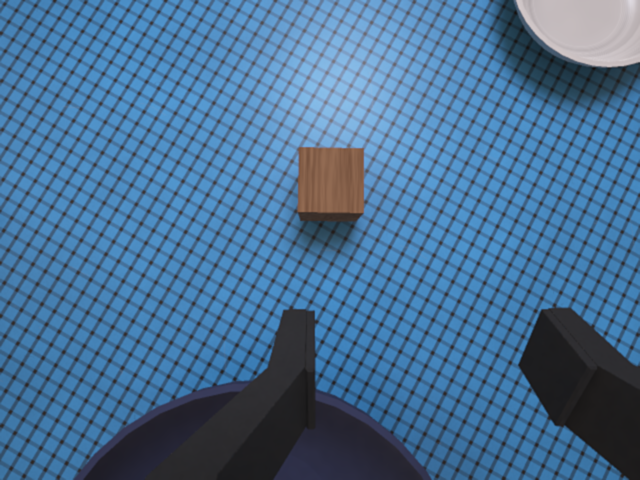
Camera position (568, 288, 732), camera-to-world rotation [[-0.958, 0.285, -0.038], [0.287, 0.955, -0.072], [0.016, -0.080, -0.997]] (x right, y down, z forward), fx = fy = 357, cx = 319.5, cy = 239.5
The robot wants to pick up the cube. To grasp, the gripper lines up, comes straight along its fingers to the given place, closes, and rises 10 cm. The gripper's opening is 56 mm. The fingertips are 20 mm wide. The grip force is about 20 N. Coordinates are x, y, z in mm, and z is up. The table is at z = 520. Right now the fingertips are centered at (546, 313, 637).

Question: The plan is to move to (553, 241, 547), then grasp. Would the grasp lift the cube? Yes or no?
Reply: Yes

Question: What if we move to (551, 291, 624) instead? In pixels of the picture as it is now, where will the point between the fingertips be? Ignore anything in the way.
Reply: (371, 261)

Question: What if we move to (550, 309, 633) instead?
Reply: (401, 323)

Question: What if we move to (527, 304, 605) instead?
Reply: (436, 278)

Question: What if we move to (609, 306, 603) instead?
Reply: (219, 350)

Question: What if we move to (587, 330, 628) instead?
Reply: (293, 434)

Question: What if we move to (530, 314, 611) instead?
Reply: (444, 310)

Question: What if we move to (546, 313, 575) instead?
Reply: (379, 310)
